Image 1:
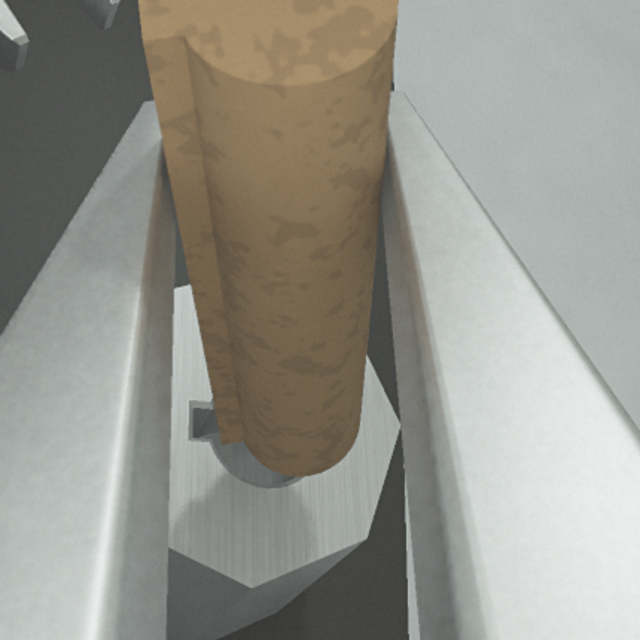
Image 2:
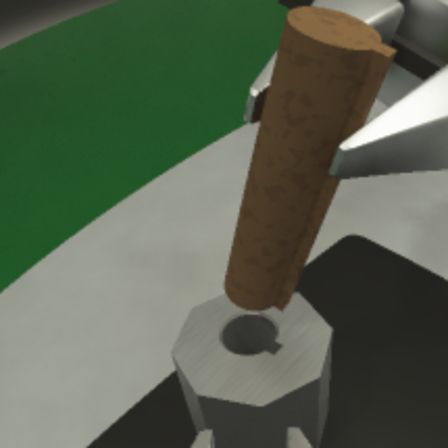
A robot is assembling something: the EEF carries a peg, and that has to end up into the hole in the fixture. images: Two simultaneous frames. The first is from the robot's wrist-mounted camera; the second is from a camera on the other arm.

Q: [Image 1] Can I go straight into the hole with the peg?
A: Not yet. Swing the peg's rear end 18° to the right, pivoting on its bottom. Twist it 8° clockwise, as seen from its rear end. Move the peg 0.5 mm to the left and 5.5 mm toward the top of the picture. Then push it straight in.
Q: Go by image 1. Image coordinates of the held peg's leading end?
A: (299, 415)
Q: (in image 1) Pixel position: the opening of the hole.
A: (266, 426)
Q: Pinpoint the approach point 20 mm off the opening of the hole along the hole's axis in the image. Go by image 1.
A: (297, 384)
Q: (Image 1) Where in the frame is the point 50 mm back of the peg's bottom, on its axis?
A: (295, 275)
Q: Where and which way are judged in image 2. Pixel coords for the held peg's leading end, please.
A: (253, 287)
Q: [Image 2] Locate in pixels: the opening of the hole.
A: (248, 332)
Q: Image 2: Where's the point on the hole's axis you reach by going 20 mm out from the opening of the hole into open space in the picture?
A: (243, 295)
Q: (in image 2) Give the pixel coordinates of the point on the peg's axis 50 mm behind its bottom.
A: (282, 188)
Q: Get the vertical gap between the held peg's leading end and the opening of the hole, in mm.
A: 19.6 mm
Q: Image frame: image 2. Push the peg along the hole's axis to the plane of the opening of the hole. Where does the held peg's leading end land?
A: (257, 323)
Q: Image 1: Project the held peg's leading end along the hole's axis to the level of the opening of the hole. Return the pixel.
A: (268, 454)
